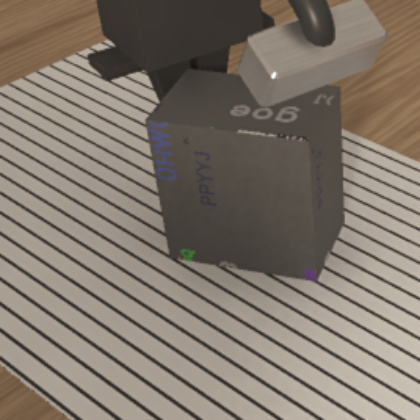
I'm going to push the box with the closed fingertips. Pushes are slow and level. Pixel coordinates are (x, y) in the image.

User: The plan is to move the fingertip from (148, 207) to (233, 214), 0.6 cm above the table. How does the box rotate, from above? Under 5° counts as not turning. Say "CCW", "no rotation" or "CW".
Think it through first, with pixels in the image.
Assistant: In the image, it goes mostly right.
The center of mass is at (252, 175). Projected to the push's height, it's at (257, 230).
The push's line passes above the center of mass.
Pushing right, above the center of mass, turns it clockwise.
Answer: CW
